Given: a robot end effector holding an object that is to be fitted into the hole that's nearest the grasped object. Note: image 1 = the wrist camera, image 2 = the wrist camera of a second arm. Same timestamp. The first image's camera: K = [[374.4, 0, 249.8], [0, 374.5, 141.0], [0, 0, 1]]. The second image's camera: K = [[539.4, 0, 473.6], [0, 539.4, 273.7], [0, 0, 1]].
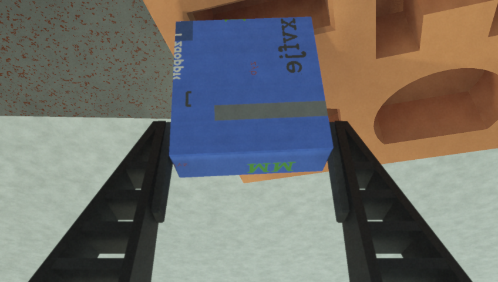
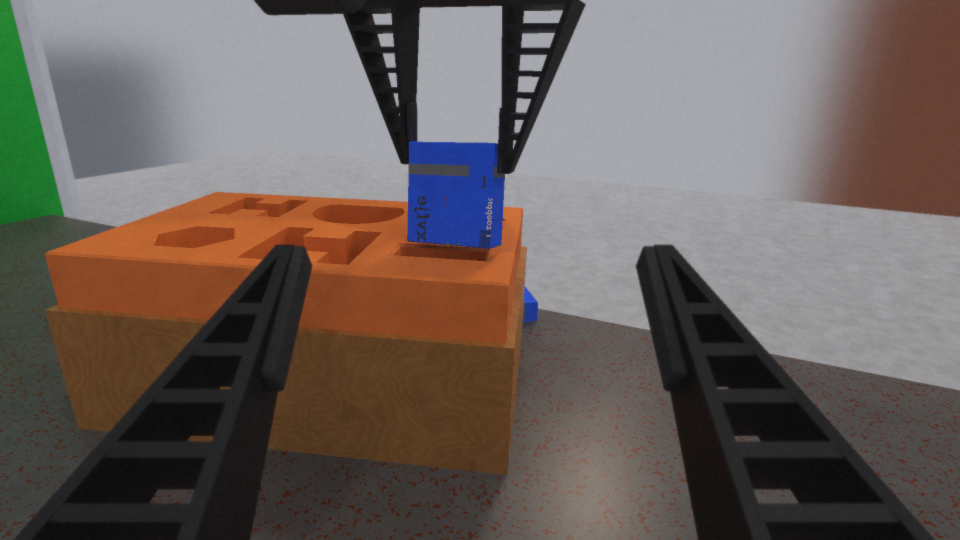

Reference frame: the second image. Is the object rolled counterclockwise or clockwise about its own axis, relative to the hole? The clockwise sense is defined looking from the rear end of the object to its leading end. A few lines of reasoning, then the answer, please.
Across its leading end, its midline runs from [414, 240] to [495, 247]
Matched to the hole, that would run from [410, 241] to [498, 246]
So it's rolled about 15° clockwise
Answer: Clockwise
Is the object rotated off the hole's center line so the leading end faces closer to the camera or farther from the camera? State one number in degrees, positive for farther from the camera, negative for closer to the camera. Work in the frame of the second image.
-11
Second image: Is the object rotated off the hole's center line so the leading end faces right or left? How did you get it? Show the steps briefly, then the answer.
Leading end at [454, 243]
30 mm back along its center line: [456, 175]
If it were straight, that would be at [454, 177]
The difference has a component of 1.9 px right
At about 2.3 px/mm, that's 1.9 / 2.3 = 0.8 mm
Its rear end leans asin(0.8 / 30) = 2° that way, so its leading end points left
Answer: Left
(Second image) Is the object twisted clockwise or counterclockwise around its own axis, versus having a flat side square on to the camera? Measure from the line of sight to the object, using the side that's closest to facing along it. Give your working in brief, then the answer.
Across its leading end, its midline runs from [414, 240] to [495, 247]
Square to the camera, that would run from [409, 241] to [498, 245]
So it's rolled about 24° clockwise
Answer: Clockwise
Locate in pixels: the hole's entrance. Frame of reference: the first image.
[262, 21]
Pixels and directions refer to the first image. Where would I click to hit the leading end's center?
[244, 35]
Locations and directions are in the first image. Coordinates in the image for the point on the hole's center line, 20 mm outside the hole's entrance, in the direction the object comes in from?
[264, 64]
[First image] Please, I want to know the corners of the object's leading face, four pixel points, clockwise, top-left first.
[175, 20], [311, 15], [304, 48], [183, 53]
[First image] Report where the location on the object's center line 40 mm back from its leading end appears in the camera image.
[250, 150]
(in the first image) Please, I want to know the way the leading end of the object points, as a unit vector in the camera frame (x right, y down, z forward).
[-0.05, -0.89, 0.45]
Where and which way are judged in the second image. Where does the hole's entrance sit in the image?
[440, 251]
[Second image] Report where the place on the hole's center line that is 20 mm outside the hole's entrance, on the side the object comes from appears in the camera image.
[440, 208]
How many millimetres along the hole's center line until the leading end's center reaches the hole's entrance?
4.1 mm
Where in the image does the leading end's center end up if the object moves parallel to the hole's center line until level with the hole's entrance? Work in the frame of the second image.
[454, 252]
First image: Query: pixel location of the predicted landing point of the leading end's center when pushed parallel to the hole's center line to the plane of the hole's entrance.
[244, 27]
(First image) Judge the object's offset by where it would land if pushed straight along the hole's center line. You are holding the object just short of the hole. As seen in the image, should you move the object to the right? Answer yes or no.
Yes
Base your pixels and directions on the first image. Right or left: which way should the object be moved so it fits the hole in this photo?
right
